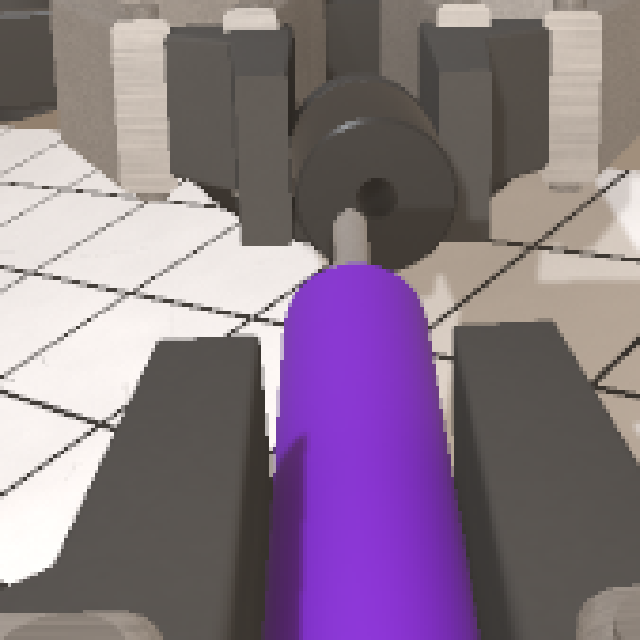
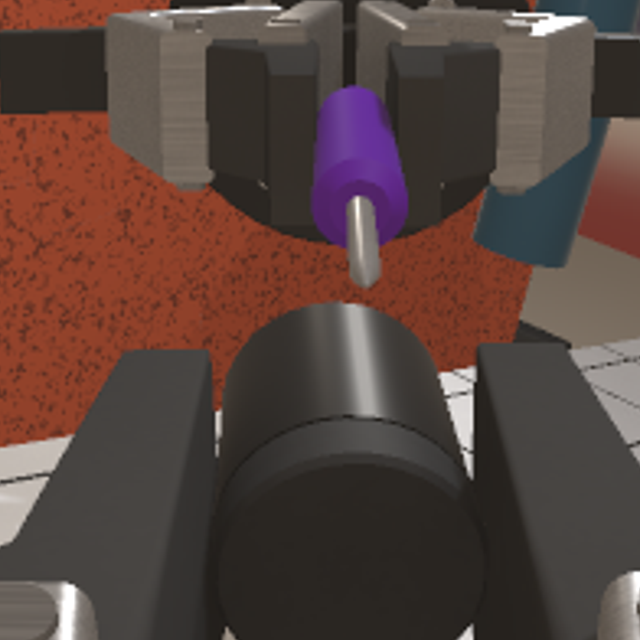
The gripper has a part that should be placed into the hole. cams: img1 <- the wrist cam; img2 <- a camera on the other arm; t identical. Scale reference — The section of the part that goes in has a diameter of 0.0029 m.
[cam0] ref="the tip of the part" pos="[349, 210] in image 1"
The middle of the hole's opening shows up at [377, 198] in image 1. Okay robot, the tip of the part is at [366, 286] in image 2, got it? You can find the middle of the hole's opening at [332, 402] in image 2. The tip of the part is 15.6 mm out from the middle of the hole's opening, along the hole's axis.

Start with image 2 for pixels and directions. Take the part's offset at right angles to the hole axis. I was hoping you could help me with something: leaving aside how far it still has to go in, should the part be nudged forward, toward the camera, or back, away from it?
back

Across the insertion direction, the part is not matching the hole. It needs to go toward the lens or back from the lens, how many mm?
Back from the lens, 3.0 mm.

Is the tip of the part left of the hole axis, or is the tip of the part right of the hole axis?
right

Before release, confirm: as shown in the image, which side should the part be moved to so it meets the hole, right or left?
Left

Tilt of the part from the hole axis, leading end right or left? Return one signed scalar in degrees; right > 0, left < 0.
-3

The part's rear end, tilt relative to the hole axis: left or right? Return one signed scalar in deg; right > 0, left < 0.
+3

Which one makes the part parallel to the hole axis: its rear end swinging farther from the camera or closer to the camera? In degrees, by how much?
closer, 2°

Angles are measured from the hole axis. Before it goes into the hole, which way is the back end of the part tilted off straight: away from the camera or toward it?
The back end is tilted 2° away from the camera.
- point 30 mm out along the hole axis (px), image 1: [407, 299]
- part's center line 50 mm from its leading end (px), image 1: [363, 483]
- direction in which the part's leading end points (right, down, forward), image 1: [-0.01, -0.39, 0.92]
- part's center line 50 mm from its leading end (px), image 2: [356, 158]
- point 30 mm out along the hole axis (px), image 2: [317, 269]
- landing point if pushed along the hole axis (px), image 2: [381, 359]
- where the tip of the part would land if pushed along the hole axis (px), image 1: [339, 166]
